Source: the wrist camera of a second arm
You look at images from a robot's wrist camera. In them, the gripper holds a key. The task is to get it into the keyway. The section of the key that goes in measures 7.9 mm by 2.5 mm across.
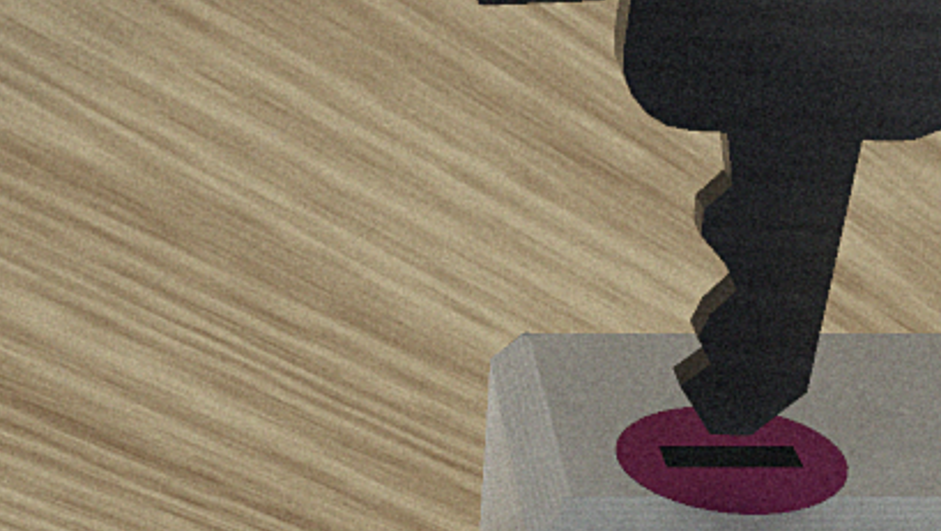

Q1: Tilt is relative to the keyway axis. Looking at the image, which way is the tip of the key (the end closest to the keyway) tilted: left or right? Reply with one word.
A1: left
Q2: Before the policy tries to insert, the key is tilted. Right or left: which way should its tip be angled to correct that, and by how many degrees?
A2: Right, 3 degrees
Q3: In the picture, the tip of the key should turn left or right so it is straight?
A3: right
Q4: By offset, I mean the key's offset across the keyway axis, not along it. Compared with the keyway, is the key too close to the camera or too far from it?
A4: Too close
